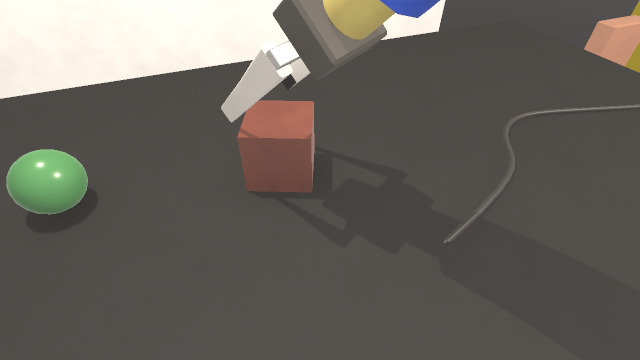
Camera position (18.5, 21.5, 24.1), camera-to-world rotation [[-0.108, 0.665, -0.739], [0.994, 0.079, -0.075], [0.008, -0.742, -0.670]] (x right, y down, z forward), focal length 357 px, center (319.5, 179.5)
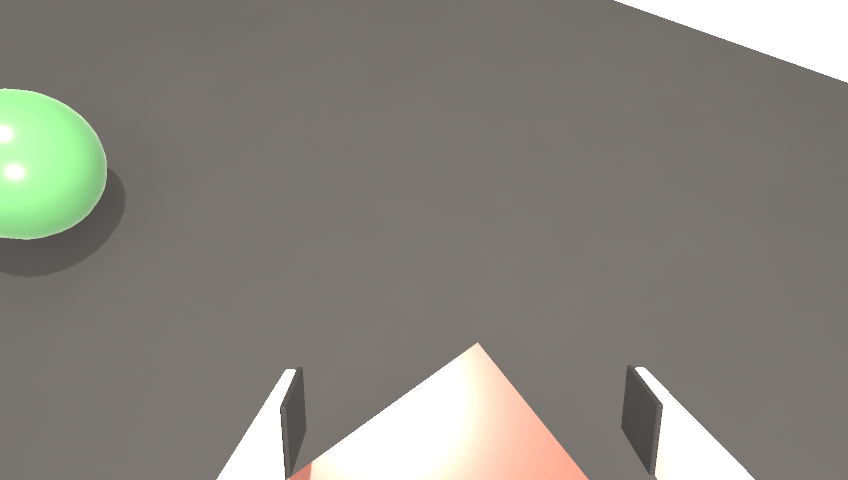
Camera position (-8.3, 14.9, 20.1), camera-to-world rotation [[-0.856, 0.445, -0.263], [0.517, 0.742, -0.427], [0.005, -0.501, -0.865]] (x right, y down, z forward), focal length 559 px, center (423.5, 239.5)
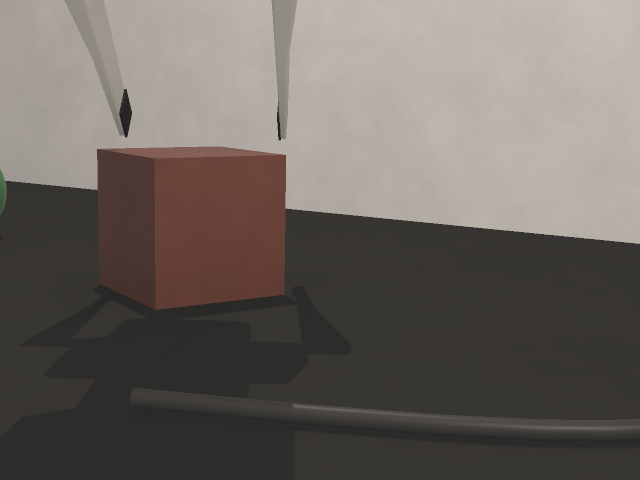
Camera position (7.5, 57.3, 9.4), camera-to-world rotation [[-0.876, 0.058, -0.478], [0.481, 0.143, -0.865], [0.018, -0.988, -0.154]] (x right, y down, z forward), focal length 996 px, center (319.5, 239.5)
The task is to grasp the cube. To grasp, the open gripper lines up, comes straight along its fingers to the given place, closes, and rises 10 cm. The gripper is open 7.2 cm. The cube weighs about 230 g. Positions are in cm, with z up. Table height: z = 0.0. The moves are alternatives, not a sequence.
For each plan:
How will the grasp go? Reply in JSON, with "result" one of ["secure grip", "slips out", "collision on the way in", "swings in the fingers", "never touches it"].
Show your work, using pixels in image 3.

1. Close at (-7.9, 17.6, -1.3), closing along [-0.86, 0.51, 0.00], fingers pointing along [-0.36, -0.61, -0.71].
Open fingertips: (104, 330) and (269, 334)
Their height above the table: -1.3 cm
Way in: a finger hits the table at (88, 314).
Answer: {"result": "collision on the way in"}

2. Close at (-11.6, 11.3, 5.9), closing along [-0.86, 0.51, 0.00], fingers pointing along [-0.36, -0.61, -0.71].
Open fingertips: (136, 154) and (281, 157)
Their height above the table: 5.9 cm
Way in: clear.
The fingers overlap it by 1.5 cm from their tips.
They meet a corner or a slope.
That's too steep for friction to hold.
Answer: {"result": "slips out"}
